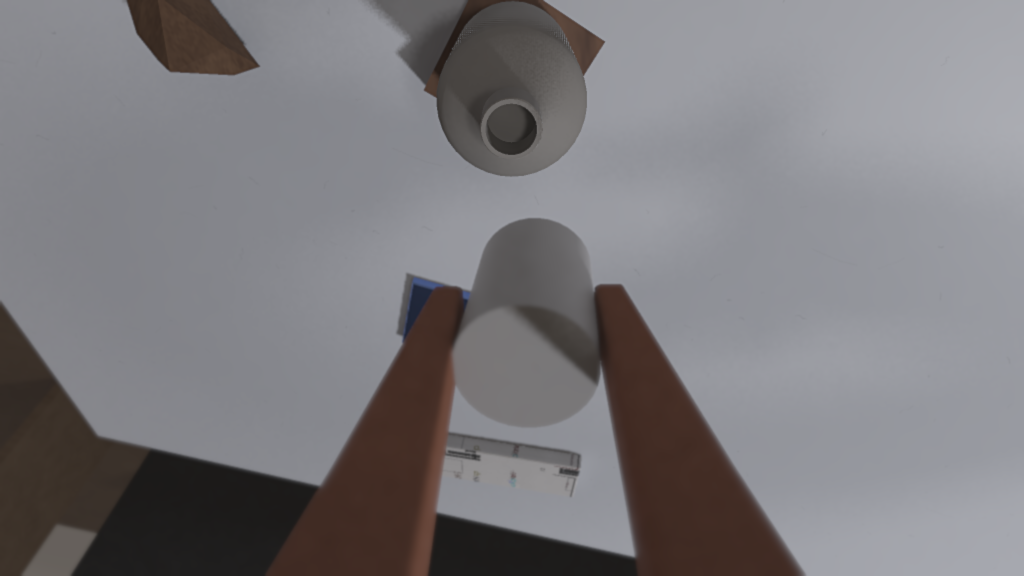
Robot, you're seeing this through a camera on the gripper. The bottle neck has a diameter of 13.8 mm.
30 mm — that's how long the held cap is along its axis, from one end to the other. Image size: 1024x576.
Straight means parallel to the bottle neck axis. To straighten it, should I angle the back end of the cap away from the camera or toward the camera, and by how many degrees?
Away from the camera, 4 degrees
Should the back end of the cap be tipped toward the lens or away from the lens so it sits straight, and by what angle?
Away from the lens, 4°
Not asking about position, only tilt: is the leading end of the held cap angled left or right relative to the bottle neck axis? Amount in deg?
right, 4 deg
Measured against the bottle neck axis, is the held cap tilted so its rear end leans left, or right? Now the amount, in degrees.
left, 4 deg
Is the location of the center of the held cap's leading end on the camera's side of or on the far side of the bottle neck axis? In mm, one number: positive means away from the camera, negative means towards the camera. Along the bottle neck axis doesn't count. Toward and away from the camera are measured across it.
13.0
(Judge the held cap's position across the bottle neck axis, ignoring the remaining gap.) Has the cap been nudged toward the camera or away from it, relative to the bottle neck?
Away from it
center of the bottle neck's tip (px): (511, 129)
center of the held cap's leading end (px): (535, 269)
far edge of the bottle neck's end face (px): (512, 160)
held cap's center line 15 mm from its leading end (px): (531, 313)
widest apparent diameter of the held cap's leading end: 111 px
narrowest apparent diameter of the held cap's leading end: 99 px
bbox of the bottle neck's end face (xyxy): [480, 97, 542, 160]
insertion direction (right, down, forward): [0.00, -0.52, 0.85]
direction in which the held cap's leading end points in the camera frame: [0.08, -0.47, 0.88]
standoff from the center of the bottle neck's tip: 38.5 mm
